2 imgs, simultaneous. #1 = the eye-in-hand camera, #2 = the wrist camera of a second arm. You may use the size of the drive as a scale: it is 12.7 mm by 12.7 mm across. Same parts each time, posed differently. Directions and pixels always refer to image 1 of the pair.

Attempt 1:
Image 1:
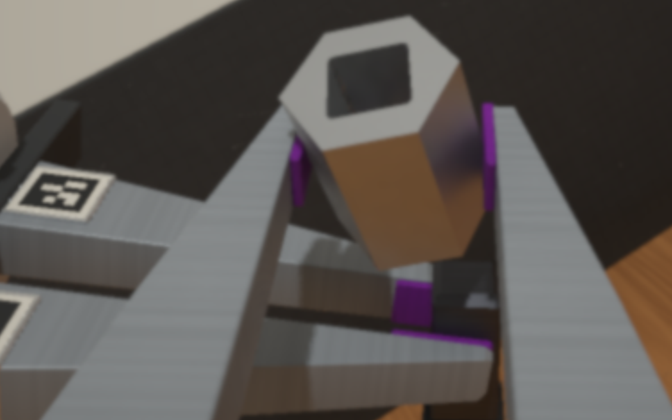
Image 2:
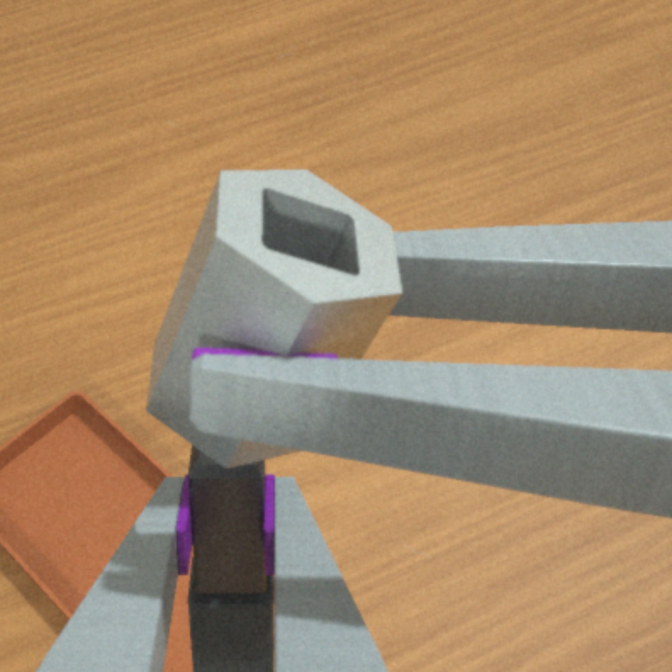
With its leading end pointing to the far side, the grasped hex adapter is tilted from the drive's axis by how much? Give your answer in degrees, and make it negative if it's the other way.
21
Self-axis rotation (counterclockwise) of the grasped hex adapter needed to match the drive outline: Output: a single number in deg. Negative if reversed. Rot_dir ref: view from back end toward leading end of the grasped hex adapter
-3
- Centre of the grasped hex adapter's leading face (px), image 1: [416, 204]
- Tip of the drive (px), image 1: [467, 277]
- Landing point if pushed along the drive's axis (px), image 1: [416, 279]

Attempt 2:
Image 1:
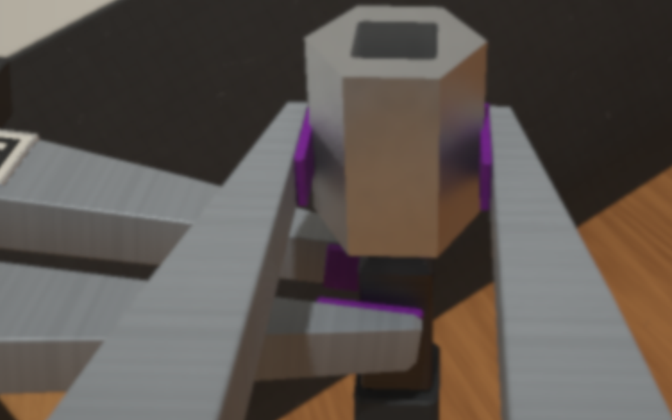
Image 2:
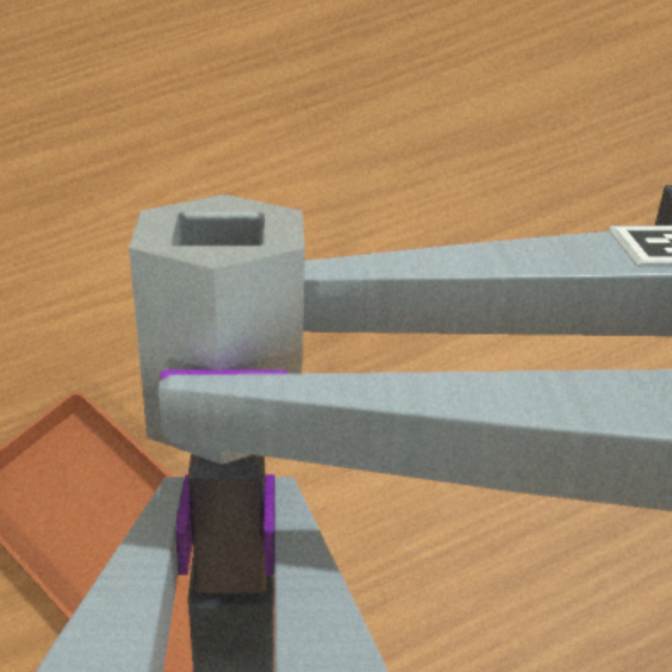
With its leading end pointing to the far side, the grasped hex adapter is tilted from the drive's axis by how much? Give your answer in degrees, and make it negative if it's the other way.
0
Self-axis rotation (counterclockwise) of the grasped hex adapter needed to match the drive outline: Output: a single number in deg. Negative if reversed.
0
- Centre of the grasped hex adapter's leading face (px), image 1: [397, 210]
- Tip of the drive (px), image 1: [397, 242]
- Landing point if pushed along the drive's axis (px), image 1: [397, 242]

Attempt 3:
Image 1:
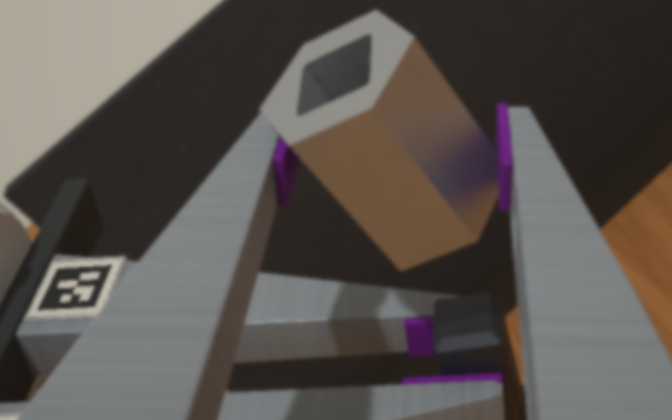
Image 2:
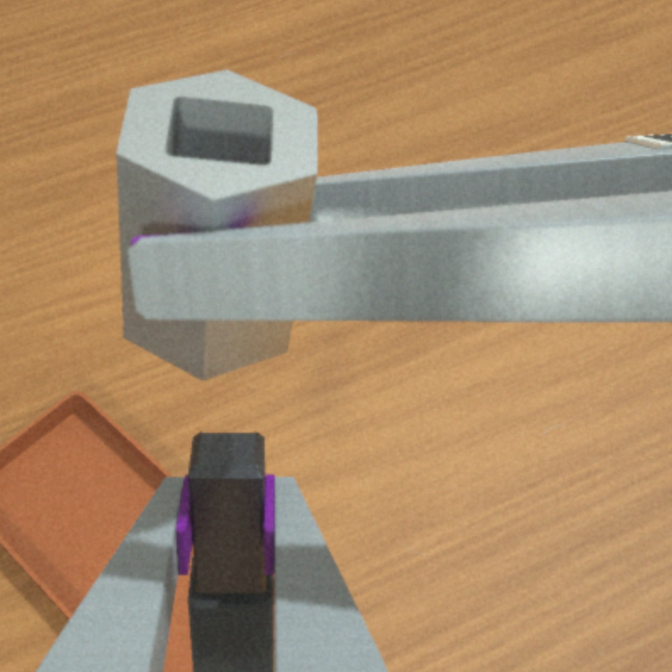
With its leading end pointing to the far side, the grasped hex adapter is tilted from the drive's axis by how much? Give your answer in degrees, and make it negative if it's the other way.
3
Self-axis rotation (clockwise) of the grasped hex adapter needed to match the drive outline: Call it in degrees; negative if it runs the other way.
0
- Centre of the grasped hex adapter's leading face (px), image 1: [437, 201]
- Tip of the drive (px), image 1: [465, 314]
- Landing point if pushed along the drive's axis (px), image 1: [465, 306]

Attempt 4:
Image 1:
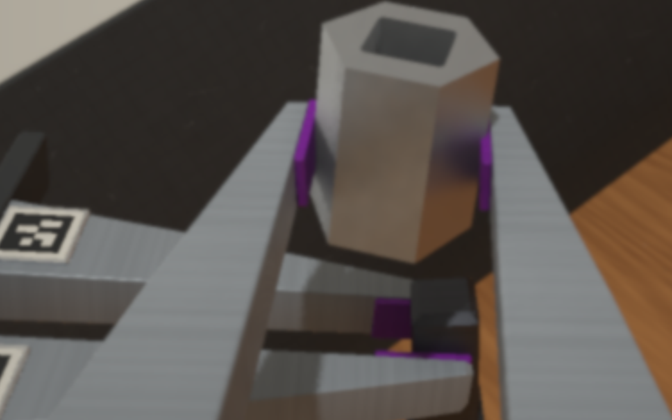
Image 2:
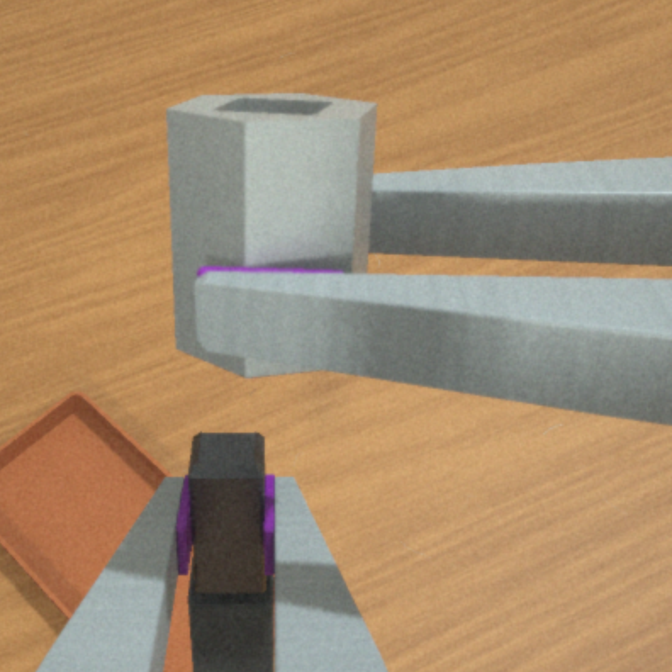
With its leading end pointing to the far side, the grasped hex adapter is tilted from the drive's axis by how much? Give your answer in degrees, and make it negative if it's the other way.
0
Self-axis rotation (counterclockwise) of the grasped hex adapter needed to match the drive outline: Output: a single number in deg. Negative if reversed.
14
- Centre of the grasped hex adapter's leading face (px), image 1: [389, 210]
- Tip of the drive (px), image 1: [444, 295]
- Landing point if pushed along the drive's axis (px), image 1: [393, 326]
